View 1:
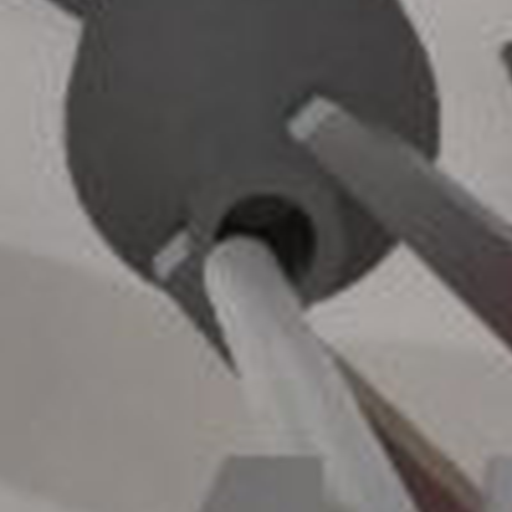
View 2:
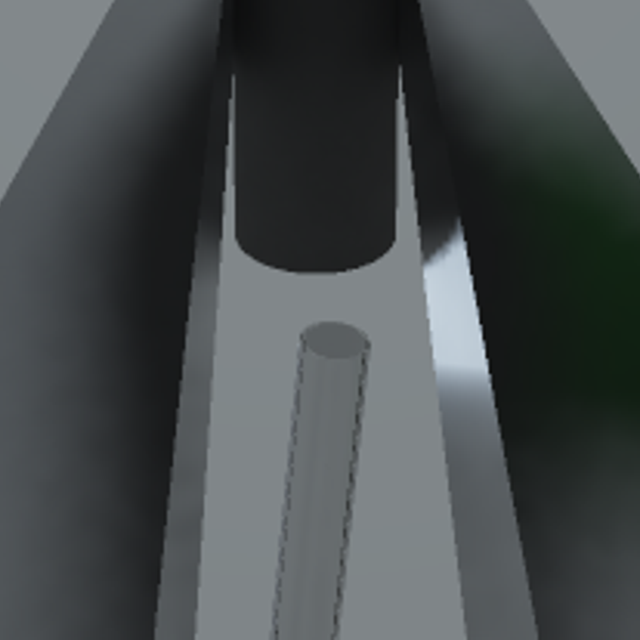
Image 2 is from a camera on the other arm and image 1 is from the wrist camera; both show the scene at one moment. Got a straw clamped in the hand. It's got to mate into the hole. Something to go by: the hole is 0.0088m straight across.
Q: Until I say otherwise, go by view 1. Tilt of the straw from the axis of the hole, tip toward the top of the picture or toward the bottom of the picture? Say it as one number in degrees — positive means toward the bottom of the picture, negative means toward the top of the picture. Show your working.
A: Tip at [240, 274]
50 mm back along its center line: [292, 383]
If it were straight, that would be at [251, 435]
The difference has a component of 50.2 px toward the top of the picture
At about 14.78 px/mm, that's 50.2 / 14.78 = 3.4 mm
Its back end leans asin(3.4 / 50) = 4° that way, so its tip points toward the bottom of the picture
So: 4

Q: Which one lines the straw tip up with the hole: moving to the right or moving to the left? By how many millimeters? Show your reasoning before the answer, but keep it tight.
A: Tip at [240, 274], hole at [265, 244]
Gap along the axis ≈ 11.2 mm
Pushed straight in, it lands at [239, 246]
Its miss has a component of 26.6 px to the left
Scale that way ≈ 11.77 px/mm
Offset = 26.6 / 11.77 = 2.3 mm
So: 2.3 mm right

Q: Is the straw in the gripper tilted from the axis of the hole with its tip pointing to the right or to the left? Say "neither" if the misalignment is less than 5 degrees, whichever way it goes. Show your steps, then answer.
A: Tip at [240, 274]
50 mm back along its center line: [292, 383]
If it were straight, that would be at [251, 435]
The difference has a component of 40.5 px to the right
At about 15.23 px/mm, that's 40.5 / 15.23 = 2.7 mm
Its back end leans asin(2.7 / 50) = 3° that way, so its tip points to the left
So: neither
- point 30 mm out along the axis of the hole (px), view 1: [274, 324]
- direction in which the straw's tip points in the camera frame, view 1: [-0.10, -0.11, 0.99]
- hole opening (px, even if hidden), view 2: [315, 231]
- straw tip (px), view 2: [335, 340]
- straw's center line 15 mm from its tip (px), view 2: [319, 491]
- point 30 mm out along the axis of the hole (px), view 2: [314, 542]
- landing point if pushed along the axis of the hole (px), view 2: [335, 223]

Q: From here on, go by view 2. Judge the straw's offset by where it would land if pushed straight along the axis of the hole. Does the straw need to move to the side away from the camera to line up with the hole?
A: No

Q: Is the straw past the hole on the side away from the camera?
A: Yes

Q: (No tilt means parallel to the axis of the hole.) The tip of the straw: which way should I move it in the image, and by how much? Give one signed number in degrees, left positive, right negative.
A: 5°
